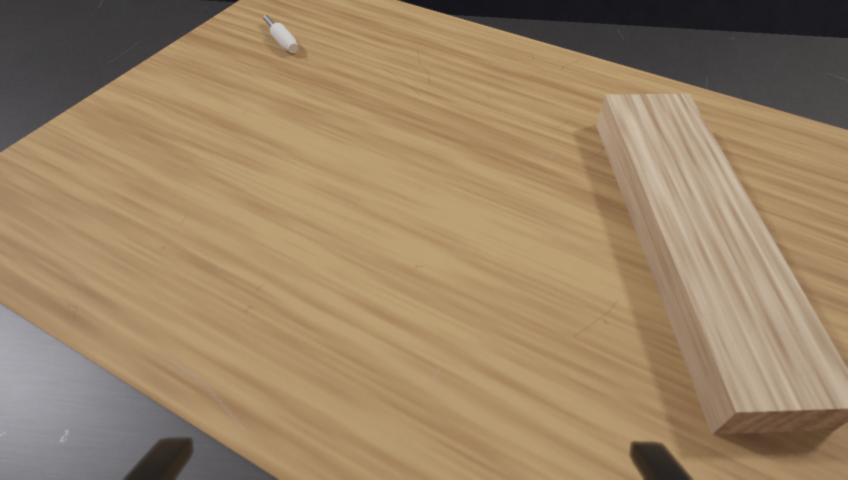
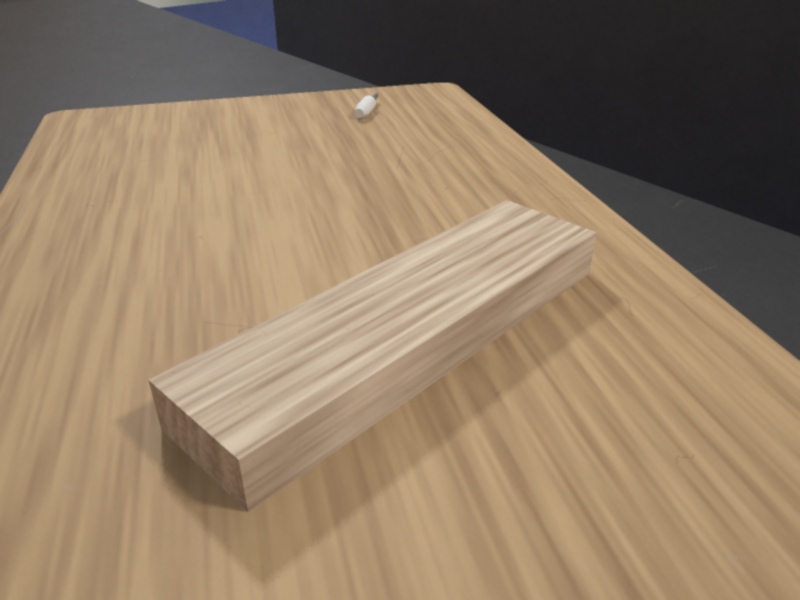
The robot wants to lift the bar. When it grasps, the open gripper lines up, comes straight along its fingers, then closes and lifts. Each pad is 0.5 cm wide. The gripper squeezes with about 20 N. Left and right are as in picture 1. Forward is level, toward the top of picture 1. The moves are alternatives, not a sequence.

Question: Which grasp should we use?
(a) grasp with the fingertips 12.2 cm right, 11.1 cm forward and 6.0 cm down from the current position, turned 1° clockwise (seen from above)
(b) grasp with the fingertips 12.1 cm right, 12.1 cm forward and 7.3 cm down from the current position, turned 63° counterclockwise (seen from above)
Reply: (a)

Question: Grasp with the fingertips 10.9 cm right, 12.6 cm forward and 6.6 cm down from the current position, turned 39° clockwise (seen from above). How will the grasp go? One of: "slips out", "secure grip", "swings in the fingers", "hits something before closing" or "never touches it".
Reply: hits something before closing

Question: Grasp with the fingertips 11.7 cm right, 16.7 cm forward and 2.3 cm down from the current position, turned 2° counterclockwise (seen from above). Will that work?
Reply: No

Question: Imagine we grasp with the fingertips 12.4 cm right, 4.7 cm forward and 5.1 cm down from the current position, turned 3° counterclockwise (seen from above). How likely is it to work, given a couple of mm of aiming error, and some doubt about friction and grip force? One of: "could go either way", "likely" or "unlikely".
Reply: could go either way

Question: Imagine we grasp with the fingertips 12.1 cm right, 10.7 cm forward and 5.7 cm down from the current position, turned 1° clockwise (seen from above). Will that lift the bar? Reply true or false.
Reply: true

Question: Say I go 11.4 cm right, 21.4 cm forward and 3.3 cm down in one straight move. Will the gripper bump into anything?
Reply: No.

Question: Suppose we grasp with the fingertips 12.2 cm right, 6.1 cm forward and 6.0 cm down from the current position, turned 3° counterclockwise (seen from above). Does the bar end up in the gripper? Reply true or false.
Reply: true

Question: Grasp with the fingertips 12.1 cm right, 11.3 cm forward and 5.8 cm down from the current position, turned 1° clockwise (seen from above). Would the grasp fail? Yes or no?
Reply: No
